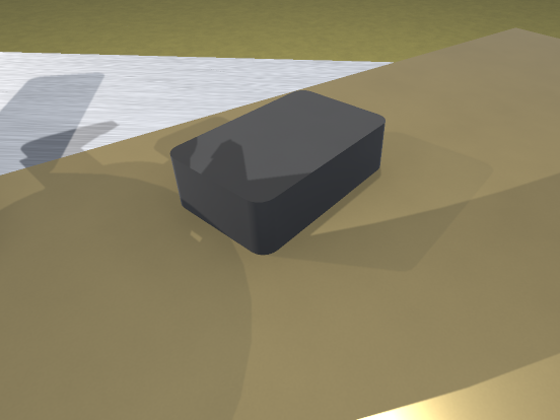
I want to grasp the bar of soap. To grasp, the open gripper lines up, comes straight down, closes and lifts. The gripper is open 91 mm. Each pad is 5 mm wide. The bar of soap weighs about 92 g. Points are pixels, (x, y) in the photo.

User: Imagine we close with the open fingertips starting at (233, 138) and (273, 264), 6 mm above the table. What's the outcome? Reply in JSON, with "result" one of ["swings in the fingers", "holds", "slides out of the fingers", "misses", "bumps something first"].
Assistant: {"result": "holds"}
